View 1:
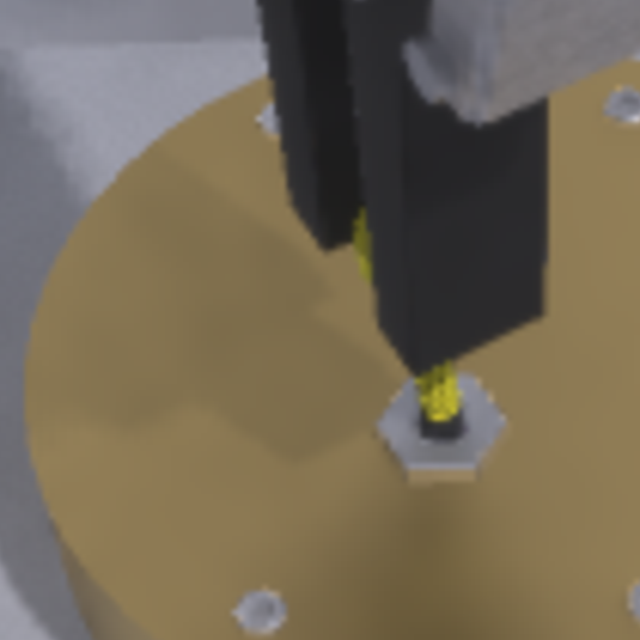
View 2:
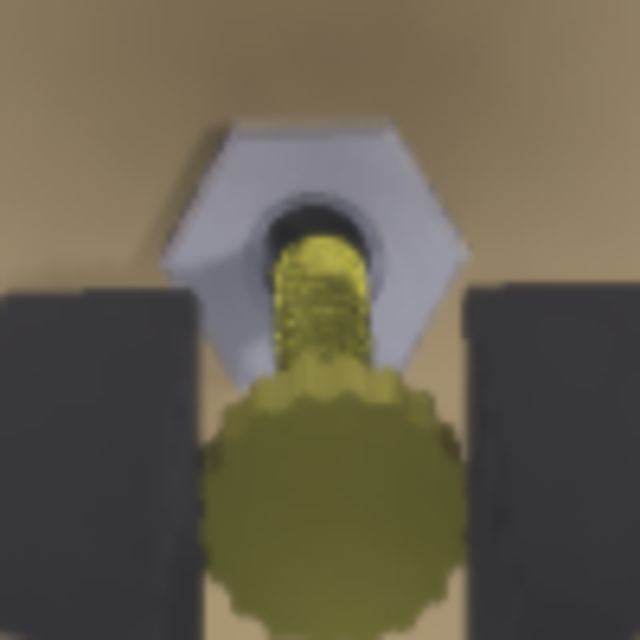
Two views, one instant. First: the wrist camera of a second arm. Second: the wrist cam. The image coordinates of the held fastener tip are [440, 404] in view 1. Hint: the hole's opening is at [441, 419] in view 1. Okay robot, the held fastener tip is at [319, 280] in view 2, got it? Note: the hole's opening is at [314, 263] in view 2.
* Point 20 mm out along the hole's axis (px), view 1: [431, 290]
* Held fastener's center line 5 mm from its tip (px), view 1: [434, 375]
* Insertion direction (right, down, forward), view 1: [0.06, 0.55, 0.83]
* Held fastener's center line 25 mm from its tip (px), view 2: [333, 494]
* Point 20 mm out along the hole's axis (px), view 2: [313, 382]
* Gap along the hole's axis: 2.8 mm
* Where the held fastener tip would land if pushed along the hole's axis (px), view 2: [319, 265]
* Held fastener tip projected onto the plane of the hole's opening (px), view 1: [441, 421]
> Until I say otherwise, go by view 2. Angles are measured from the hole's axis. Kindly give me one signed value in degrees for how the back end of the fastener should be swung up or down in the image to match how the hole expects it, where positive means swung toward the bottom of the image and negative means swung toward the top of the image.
-5°
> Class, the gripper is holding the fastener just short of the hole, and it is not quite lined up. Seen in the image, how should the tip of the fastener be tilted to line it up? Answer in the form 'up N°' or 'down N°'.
down 5°
